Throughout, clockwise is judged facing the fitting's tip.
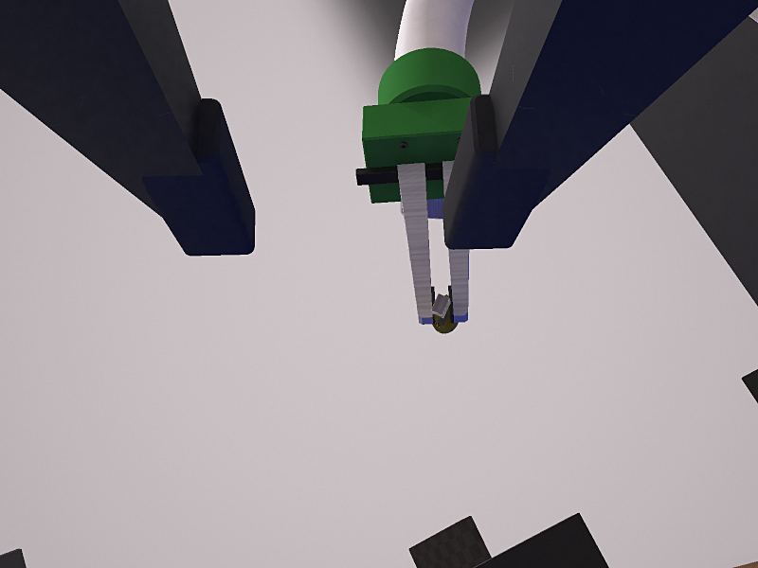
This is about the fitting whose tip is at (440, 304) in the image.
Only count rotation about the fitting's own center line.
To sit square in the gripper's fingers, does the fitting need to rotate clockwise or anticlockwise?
Anticlockwise
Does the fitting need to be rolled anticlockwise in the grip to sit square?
Yes
